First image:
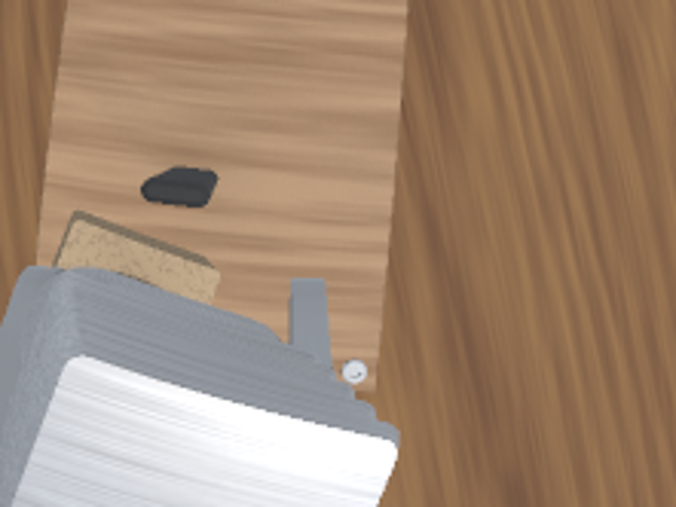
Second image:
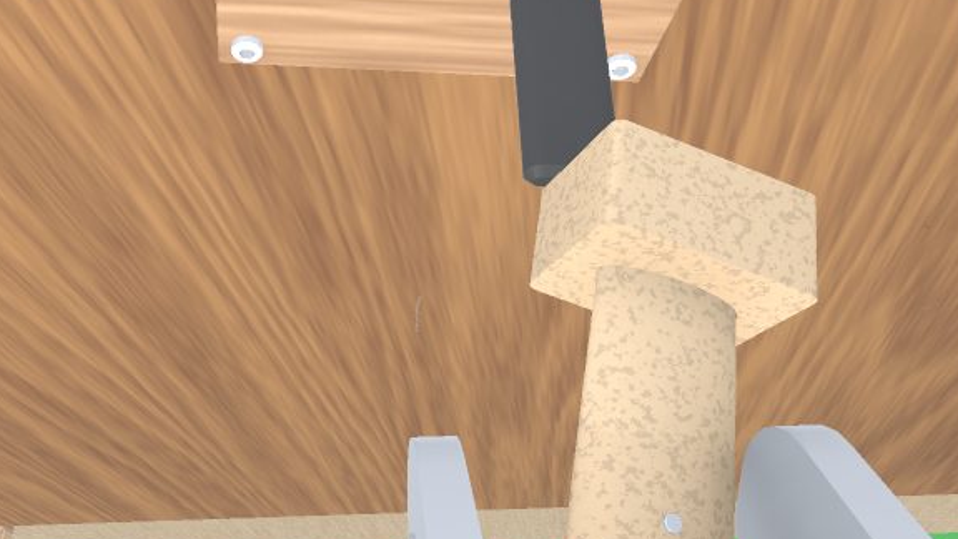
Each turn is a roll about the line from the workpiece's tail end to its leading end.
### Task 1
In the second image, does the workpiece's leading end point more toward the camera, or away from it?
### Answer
away

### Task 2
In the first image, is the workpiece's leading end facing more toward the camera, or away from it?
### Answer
away

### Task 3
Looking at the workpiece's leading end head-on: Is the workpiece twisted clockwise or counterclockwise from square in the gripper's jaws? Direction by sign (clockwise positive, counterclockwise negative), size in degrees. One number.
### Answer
-20
